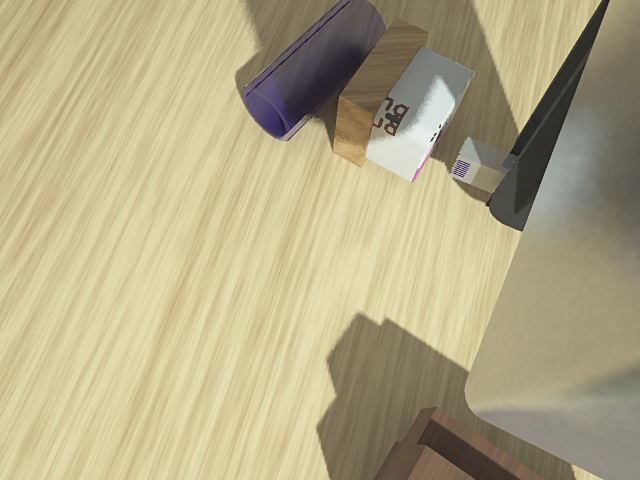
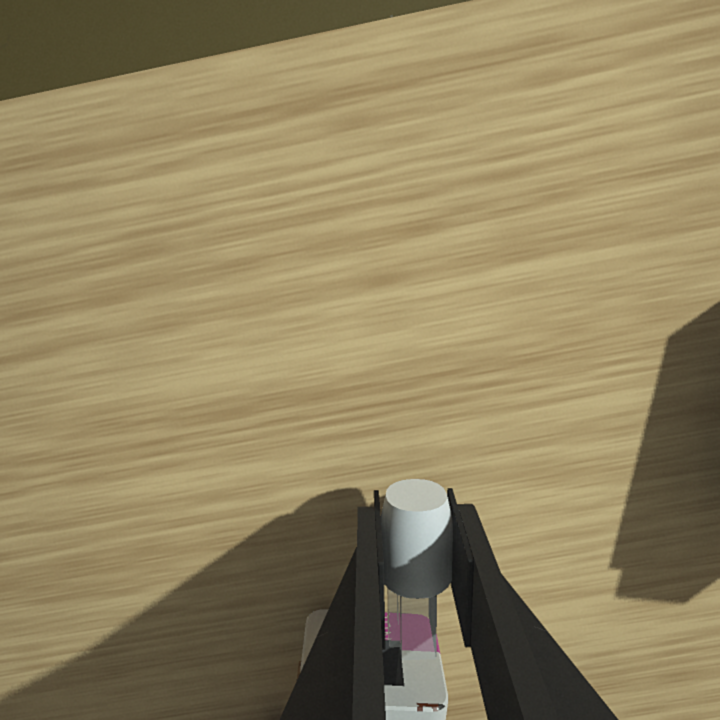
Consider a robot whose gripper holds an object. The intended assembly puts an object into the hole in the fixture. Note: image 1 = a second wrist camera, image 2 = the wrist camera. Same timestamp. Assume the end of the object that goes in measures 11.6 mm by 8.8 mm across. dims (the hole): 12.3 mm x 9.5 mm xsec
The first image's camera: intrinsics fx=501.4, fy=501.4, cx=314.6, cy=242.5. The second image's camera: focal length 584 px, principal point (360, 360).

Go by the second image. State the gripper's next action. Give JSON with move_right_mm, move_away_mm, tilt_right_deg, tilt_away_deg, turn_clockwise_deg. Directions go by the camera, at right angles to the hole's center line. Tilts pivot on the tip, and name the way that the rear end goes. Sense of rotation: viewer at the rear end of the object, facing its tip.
{"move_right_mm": -5.8, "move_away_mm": 0.9, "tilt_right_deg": 5, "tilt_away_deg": 3, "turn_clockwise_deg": 1}

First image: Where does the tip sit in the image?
(457, 156)

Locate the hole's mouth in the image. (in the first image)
(440, 132)

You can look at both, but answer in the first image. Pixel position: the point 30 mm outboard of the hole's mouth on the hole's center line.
(534, 182)

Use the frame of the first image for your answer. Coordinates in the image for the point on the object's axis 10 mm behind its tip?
(491, 170)

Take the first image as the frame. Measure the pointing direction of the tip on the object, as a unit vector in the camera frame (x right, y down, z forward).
[-0.90, -0.41, 0.17]

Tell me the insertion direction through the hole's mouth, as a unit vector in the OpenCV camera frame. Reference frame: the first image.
[-0.85, -0.50, 0.16]

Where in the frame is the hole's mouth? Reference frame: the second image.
(384, 661)

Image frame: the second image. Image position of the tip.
(415, 637)

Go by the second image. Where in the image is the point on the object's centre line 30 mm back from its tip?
(416, 508)

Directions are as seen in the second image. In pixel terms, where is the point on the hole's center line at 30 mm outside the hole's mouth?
(396, 534)

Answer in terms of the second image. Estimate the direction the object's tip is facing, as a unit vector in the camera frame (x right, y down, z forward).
[0.03, 0.95, 0.31]

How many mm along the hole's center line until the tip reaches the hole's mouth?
7.9 mm

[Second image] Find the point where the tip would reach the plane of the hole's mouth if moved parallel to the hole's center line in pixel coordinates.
(412, 669)

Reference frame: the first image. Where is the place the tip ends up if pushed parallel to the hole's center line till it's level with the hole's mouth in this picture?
(433, 143)
